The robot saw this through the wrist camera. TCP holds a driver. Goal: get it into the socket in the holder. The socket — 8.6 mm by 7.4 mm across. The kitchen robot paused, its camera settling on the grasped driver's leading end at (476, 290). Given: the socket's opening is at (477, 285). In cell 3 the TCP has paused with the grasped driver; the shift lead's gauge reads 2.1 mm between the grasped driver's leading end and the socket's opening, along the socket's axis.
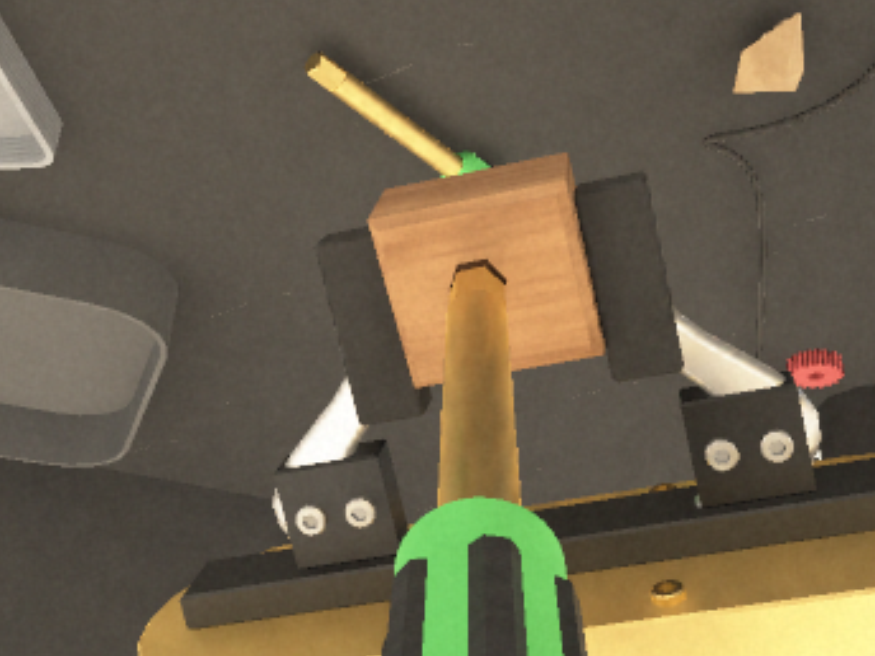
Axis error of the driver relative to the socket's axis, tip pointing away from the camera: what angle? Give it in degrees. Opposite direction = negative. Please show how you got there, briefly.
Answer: If it were straight, the driver would be seen about 23° from end-on
It's seen about 21° from end-on
Its back end leans 23 - 21 = 2° closer to the camera, so its tip points farther from the camera
Final answer: 2

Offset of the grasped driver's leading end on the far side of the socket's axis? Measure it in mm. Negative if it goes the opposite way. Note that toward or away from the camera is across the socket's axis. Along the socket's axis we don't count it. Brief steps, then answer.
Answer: Tip at (476, 290), socket at (477, 285)
Gap along the axis ≈ 2.1 mm
Pushed straight in, it lands at (477, 285)
Its miss has a component of 0.2 px closer to the camera
Scale that way ≈ 6.5 px/mm
Offset = 0.2 / 6.5 = 0.0 mm
Final answer: 0.0

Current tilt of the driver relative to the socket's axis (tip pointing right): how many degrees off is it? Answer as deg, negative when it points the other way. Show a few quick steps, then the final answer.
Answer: Tip at (476, 290)
50 mm back along its center line: (478, 468)
If it were straight, that would be at (427, 475)
The difference has a component of 47.6 px right
At about 9.85 px/mm, that's 47.6 / 9.85 = 4.8 mm
Its back end leans asin(4.8 / 50) = 6° that way, so its tip points left
Final answer: -6

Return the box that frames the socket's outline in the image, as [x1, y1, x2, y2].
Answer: [449, 259, 506, 311]

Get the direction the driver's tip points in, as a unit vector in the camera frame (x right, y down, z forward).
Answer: [0.00, -0.30, 0.95]

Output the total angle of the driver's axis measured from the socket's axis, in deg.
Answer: 6
